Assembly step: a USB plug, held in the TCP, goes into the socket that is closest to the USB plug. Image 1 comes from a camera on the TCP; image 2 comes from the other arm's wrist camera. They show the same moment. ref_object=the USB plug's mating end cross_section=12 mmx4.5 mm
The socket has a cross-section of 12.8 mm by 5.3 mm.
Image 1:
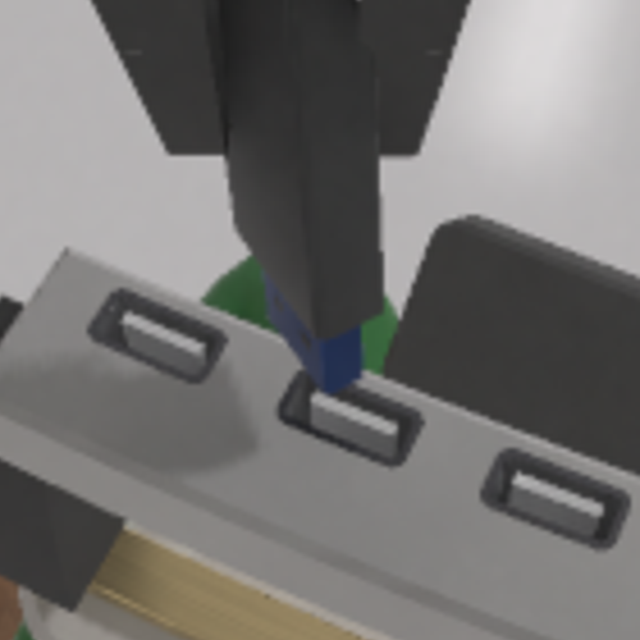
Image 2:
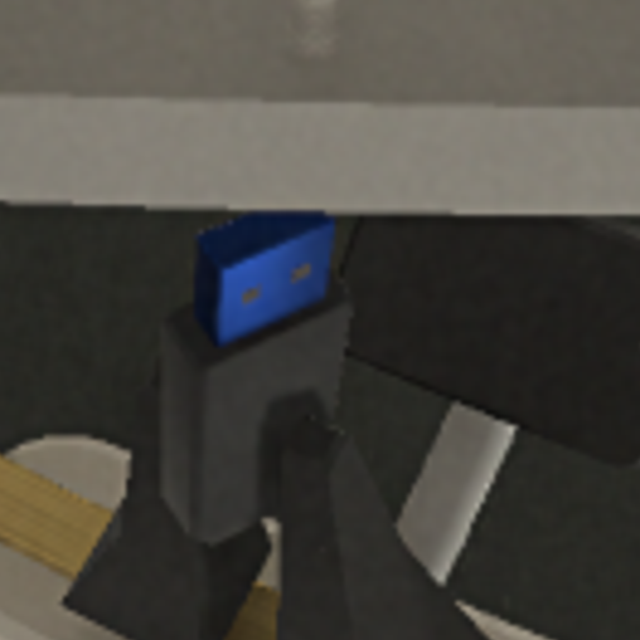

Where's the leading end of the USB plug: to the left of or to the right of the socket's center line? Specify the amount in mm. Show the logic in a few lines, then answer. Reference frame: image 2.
Tip at [266, 226], socket at [317, 155]
Gap along the axis ≈ 8.5 mm
Pushed straight in, it lands at [263, 171]
Its miss has a component of 55.0 px to the left
Scale that way ≈ 11.98 px/mm
Offset = 55.0 / 11.98 = 4.6 mm
Answer: left, 4.6 mm

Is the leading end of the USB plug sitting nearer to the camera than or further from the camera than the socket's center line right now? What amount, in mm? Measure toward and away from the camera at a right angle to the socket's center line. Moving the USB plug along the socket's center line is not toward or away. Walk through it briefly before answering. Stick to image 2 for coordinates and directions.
Image 2: tip at [266, 226], socket at [317, 155]
Image 1: tip at [315, 348], socket at [349, 416]
Let g be the gap along the axis, d the offset away from image 2's camera, and s the offset to the right in image 2
s ≈ -4.6 mm
In image 2 it looks 6.1 mm out along the axis: 0.57 g - 0.82 d - 0.03 s = 6.1
In image 1 it looks -3.2 mm across the axis (right is positive): -0.52 d + 0.86 s = -3.2
Solving: g = 8.4 mm, d = -1.5 mm
Answer: nearer, 1.5 mm

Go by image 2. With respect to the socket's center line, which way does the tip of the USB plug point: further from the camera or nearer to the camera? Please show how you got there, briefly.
Tip at [266, 226]
50 mm back along its center line: [242, 504]
If it were straight, that would be at [283, 457]
The difference has a component of 47.3 px nearer to the camera
At about 8.08 px/mm, that's 47.3 / 8.08 = 5.9 mm
Its tail end leans asin(5.9 / 50) = 7° that way, so its tip points further from the camera
Answer: further

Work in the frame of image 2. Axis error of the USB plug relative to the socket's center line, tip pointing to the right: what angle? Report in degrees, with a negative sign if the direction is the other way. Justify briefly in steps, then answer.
Tip at [266, 226]
50 mm back along its center line: [242, 504]
If it were straight, that would be at [283, 457]
The difference has a component of 43.2 px to the left
At about 8.81 px/mm, that's 43.2 / 8.81 = 4.9 mm
Its tail end leans asin(4.9 / 50) = 6° that way, so its tip points to the right
Answer: 6

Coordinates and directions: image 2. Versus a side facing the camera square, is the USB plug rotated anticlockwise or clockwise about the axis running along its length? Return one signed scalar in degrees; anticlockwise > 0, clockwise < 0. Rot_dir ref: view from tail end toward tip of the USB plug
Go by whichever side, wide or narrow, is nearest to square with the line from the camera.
-36

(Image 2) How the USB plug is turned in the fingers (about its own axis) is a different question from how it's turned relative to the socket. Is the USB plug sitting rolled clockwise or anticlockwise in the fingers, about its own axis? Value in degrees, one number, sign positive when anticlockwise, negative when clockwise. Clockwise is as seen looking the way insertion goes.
31

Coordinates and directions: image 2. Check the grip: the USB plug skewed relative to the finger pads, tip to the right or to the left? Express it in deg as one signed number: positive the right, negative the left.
2

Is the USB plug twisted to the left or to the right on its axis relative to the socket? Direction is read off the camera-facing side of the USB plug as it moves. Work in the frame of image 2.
right

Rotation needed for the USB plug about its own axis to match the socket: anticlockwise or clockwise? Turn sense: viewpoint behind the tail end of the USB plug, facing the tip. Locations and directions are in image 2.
anticlockwise
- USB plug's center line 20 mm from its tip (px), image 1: [302, 212]
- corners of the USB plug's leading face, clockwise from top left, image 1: [267, 318], [305, 300], [365, 379], [326, 398]
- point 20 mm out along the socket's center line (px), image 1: [346, 320]
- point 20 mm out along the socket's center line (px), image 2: [319, 276]
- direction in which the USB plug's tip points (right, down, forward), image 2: [0.12, -0.72, -0.68]
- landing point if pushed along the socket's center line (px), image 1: [318, 387]

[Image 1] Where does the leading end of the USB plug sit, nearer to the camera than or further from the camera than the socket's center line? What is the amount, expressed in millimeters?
further, 3.7 mm
